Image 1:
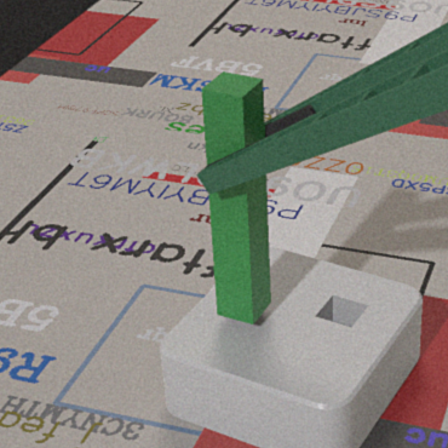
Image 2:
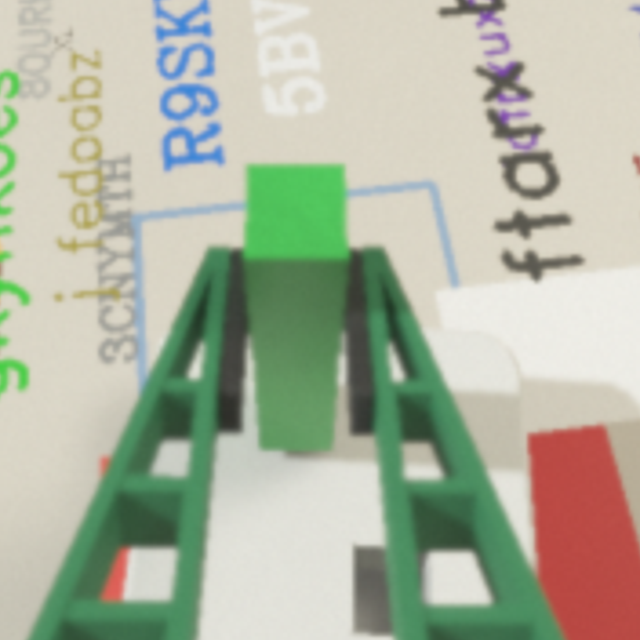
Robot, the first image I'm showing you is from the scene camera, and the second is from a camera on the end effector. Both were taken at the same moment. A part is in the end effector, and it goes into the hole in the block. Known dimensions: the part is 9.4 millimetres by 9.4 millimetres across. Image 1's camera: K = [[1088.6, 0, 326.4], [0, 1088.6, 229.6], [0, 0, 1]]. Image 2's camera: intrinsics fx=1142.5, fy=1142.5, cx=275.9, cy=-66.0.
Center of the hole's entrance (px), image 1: [342, 310]
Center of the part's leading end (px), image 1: [244, 308]
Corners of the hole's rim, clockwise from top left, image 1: [332, 294], [368, 305], [351, 327], [314, 316]
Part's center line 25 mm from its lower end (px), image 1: [239, 217]
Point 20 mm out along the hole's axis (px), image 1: [342, 240]
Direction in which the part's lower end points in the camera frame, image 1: [0.00, 0.84, 0.54]
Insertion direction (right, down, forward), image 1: [0.00, 0.84, 0.54]
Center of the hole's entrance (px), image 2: [392, 590]
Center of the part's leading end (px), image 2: [296, 412]
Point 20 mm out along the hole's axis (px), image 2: [404, 552]
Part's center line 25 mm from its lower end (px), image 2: [296, 340]
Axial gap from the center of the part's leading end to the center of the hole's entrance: 2.7 mm
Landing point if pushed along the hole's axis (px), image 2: [296, 419]
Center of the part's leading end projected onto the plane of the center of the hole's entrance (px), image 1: [244, 317]
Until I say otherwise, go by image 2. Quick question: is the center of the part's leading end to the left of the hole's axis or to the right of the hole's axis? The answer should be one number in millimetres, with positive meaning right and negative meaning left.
-11.4
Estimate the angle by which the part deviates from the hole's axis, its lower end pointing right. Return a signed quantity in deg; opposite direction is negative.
0.0
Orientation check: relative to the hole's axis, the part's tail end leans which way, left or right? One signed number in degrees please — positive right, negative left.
0.0
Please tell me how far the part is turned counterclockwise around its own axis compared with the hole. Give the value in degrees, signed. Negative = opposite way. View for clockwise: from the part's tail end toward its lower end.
3.0
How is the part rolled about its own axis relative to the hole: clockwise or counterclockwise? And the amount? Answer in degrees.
3.0 deg counterclockwise
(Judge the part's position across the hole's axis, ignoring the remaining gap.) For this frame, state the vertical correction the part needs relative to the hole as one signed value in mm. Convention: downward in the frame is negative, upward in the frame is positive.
-19.9 mm
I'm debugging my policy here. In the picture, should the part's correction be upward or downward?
Downward
